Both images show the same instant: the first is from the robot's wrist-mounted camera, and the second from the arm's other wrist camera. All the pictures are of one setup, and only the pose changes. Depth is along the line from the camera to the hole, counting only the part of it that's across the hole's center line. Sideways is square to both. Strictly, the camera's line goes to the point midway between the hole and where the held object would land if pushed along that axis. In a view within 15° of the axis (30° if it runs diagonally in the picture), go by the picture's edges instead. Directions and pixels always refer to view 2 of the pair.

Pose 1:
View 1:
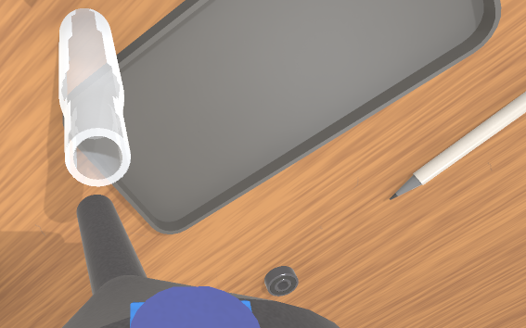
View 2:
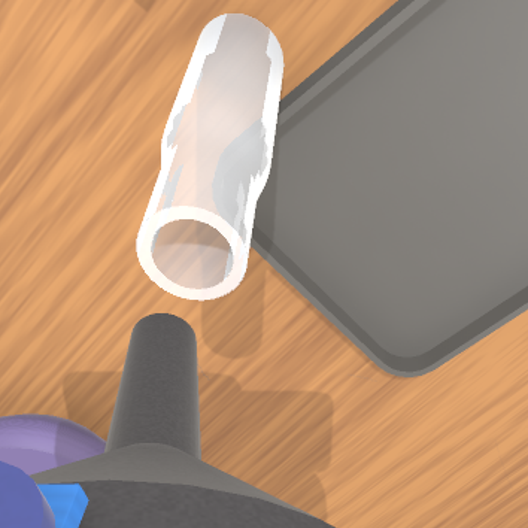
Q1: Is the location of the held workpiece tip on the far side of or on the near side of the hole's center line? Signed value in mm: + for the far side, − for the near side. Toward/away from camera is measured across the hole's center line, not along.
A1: +2.5
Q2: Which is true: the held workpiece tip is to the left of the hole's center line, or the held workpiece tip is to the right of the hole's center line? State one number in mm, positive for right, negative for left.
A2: -1.1
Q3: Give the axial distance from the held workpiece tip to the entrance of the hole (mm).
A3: 24.3

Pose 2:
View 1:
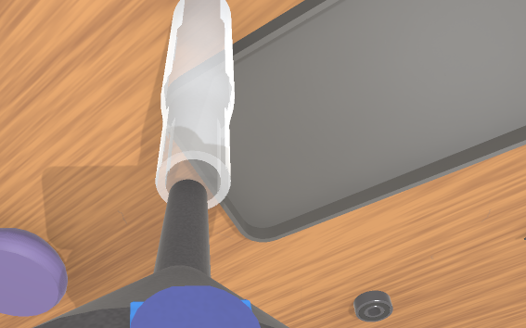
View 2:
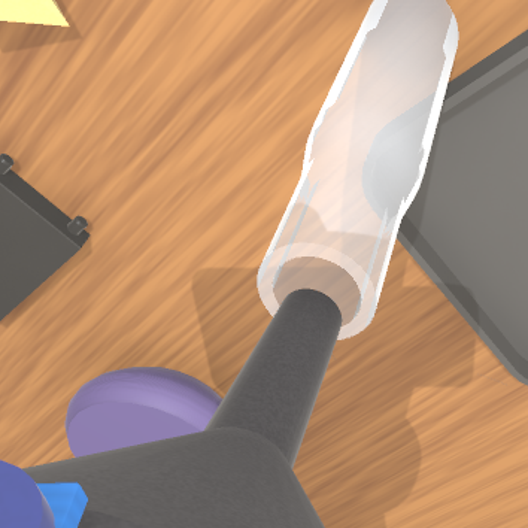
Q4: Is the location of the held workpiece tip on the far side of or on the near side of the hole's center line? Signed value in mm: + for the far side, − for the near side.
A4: +3.4
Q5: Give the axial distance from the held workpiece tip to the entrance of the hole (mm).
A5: 1.6

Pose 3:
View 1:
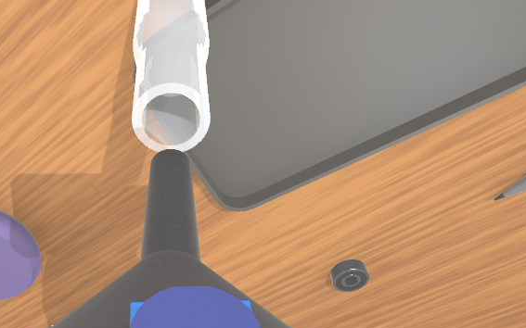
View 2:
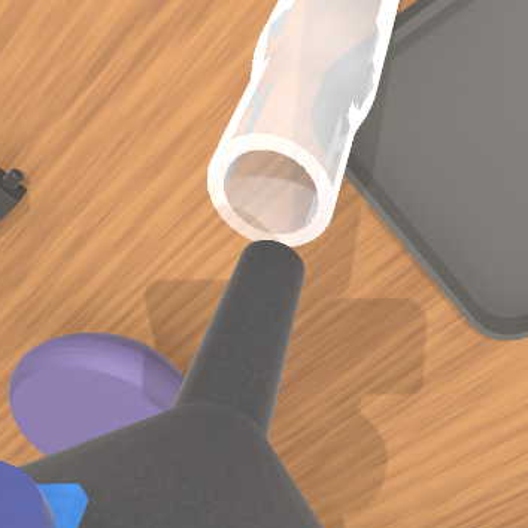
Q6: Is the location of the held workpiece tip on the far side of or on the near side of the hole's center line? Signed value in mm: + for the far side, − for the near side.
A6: +7.5
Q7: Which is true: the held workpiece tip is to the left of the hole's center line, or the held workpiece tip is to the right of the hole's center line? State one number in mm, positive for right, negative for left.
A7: +3.9
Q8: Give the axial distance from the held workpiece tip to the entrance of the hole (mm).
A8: 7.7

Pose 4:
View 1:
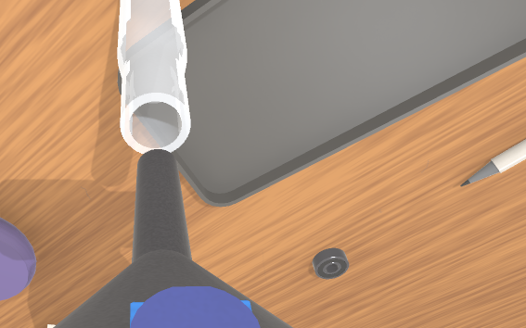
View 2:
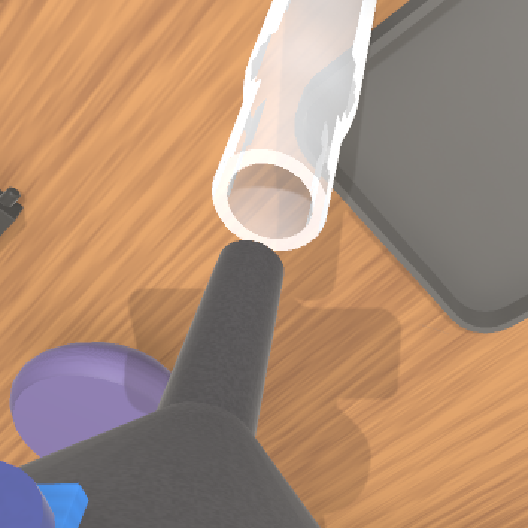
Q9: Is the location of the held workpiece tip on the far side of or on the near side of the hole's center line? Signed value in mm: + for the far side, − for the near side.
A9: 0.0
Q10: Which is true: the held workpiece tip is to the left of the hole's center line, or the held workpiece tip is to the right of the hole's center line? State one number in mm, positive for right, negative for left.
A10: 0.0
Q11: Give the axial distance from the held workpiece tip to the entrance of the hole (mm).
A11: 19.3
